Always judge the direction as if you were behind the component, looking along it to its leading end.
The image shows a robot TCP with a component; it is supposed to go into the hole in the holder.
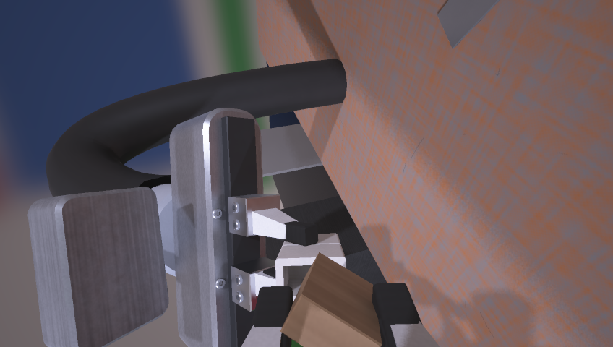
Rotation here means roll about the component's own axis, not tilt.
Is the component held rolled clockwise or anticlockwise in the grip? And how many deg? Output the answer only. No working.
31° clockwise
